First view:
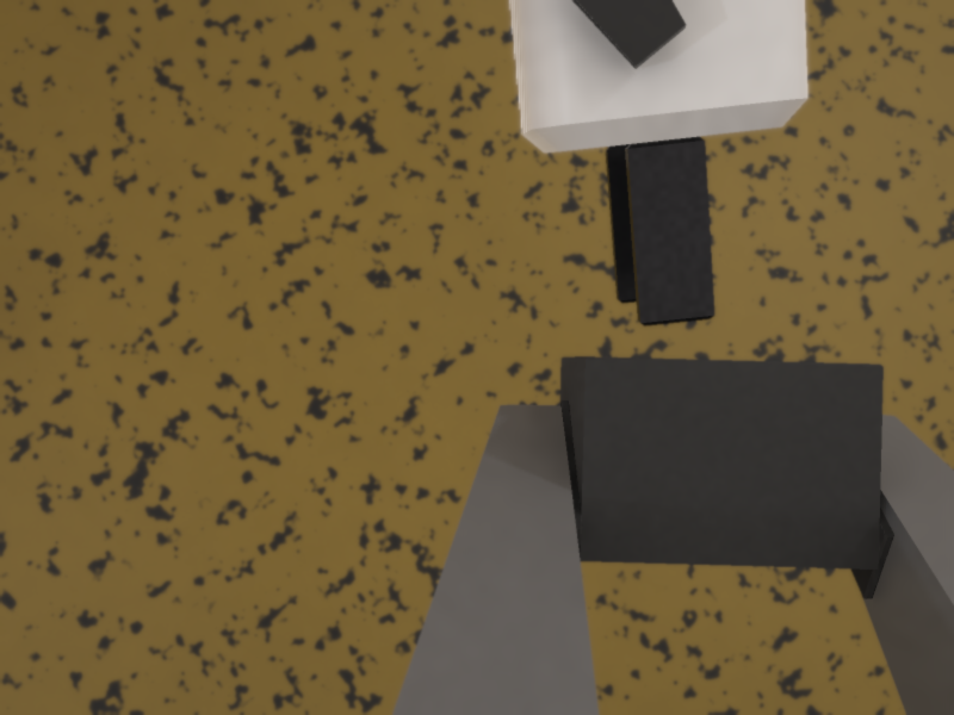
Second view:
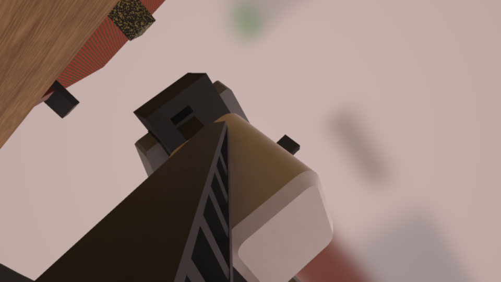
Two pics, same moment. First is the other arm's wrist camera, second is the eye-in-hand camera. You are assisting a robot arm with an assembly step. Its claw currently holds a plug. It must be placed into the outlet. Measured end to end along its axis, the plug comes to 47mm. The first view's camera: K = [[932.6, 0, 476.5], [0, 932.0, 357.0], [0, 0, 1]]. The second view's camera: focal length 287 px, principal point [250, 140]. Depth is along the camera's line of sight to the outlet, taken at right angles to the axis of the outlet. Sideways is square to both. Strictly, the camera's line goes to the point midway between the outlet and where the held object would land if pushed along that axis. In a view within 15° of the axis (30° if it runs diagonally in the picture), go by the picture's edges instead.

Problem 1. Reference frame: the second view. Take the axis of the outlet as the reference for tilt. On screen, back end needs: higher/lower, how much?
Higher, 12.2°
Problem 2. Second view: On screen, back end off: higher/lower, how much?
Lower, 12.2°
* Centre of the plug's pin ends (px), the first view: [662, 310]
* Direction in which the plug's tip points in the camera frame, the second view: [-0.52, -0.43, 0.74]
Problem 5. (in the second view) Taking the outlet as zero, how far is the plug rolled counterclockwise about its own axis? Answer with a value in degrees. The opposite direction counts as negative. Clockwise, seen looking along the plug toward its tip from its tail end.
-0.3
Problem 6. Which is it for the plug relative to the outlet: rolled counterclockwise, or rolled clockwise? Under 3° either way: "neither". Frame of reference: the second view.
neither
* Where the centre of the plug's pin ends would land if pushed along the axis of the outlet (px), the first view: [660, 358]
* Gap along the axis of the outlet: 4 mm
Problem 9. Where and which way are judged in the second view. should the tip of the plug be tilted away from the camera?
yes
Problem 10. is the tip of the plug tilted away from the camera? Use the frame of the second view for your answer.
no
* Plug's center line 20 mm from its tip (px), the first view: [646, 85]
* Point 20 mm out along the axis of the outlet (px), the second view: [221, 143]
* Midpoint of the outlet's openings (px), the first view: [675, 359]
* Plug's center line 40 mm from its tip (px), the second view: [270, 219]
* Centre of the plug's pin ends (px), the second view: [196, 138]
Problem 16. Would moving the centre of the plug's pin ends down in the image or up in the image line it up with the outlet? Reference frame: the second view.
Up
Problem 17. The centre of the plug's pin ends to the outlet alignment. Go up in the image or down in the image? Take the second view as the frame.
Up
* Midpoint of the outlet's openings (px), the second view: [193, 130]
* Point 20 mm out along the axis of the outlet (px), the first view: [680, 143]
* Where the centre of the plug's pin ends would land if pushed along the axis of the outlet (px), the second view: [190, 135]
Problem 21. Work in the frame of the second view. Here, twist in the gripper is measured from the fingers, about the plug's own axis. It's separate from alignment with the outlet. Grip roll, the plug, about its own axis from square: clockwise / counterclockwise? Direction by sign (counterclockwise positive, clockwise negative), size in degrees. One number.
9.9
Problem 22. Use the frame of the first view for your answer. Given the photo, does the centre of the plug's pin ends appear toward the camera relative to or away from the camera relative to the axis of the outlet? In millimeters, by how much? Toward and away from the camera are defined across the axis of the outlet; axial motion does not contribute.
Toward, 1 mm
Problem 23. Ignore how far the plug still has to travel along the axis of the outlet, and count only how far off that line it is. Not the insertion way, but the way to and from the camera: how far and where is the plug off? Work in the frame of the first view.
1 mm too close to the camera
